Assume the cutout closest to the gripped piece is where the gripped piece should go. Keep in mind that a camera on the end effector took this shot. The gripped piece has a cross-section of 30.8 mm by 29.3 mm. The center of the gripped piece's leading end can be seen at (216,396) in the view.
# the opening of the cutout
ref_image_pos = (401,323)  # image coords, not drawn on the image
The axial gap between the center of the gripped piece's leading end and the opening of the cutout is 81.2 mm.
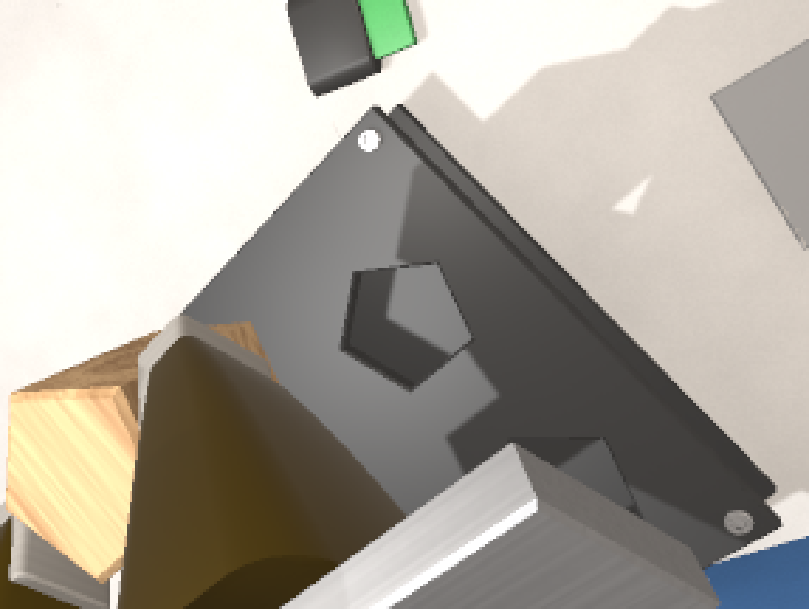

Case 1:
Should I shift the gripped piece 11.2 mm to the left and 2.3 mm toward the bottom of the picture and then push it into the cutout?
Not yet. That move goes the wrong way. Move the gripped piece 11.2 mm to the right and 2.3 mm toward the bottom of the picture. Then push it straight in.
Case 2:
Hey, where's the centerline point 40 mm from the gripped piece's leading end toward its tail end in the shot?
(95,469)
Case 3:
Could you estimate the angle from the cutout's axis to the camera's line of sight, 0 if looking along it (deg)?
19°
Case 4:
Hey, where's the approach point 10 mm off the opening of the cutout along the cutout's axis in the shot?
(390,332)
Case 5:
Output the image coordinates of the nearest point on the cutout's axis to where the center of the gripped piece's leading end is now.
(273,418)
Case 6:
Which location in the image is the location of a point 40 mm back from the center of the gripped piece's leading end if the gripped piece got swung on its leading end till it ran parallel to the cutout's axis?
(95,469)
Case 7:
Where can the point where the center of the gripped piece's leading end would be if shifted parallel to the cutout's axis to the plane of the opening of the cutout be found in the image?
(358,309)
